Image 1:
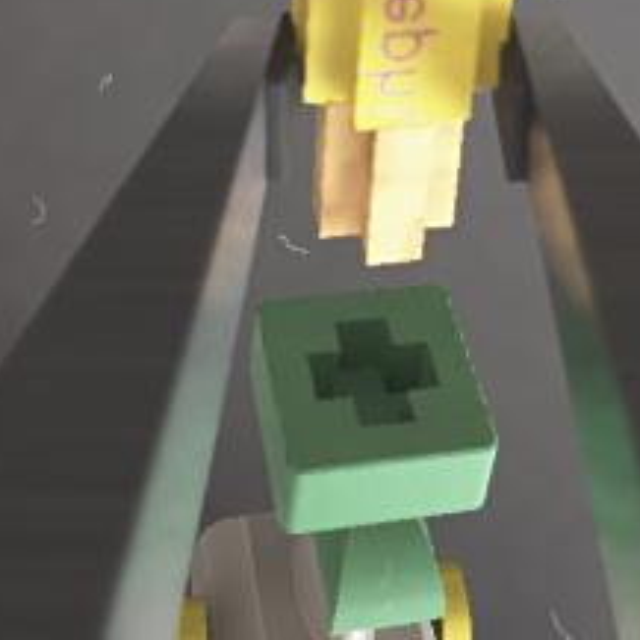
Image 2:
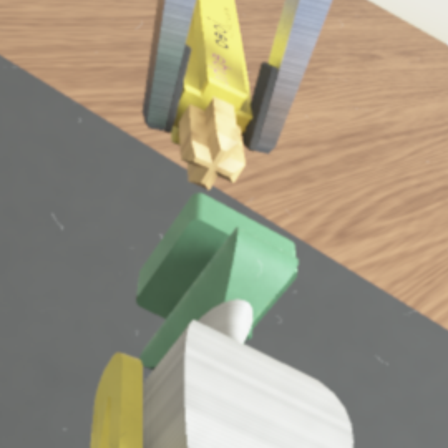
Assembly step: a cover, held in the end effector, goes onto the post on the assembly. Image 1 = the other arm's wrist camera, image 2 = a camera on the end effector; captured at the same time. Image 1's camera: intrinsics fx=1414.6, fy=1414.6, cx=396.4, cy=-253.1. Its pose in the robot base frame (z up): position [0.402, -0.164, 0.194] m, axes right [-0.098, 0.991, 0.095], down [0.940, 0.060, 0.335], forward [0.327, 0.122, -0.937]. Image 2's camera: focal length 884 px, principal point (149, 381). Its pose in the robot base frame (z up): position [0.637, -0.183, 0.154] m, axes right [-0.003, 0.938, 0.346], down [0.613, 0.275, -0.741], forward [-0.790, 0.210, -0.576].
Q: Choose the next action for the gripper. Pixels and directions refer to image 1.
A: Swing the cover's tail end 4.2° to the right, pivoting on its leading end. Turn it 3.1° anticlockwise, as seen from its tail end. Shift the cover 4.5 mm nearer to the camera. Then slide it straight on.
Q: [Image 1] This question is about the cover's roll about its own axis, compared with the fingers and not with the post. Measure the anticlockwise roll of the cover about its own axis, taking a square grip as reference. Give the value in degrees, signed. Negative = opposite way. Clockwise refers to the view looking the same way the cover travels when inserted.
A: -3.4
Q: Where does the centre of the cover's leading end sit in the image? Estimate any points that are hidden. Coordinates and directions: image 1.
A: (373, 370)
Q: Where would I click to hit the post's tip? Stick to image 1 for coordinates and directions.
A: (380, 227)
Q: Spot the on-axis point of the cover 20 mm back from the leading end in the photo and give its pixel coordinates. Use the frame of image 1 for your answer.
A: (347, 509)
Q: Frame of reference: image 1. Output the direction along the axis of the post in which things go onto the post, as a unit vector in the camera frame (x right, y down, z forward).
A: [0.06, -0.90, -0.43]
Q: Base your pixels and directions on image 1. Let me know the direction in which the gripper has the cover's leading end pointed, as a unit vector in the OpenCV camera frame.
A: [0.14, -0.90, -0.42]
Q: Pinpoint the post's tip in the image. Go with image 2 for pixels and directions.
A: (213, 167)
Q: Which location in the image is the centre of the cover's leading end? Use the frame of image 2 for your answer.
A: (215, 259)
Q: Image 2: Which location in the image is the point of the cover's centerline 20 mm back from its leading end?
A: (213, 334)
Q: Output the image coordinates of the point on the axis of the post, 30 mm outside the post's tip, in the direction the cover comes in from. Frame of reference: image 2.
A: (223, 264)
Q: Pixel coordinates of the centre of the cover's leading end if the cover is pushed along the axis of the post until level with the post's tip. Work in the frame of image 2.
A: (209, 187)
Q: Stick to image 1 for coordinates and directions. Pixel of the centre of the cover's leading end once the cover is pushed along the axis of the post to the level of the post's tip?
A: (387, 190)
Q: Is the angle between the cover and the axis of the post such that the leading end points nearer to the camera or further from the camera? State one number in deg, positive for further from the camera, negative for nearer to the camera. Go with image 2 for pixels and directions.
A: 2.2
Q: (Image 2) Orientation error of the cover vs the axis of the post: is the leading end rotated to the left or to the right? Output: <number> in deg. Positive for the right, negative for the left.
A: 3.7
